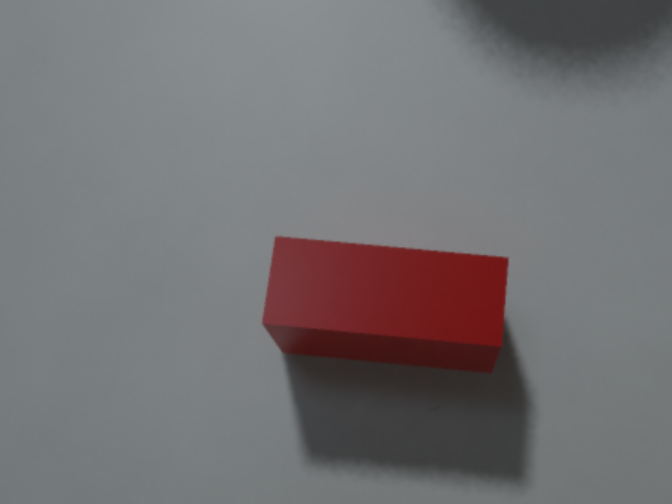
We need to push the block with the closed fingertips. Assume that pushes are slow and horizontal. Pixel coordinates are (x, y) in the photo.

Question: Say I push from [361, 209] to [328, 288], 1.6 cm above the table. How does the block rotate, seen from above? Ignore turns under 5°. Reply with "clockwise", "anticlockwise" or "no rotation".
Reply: anticlockwise

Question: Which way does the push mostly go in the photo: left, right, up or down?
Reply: down
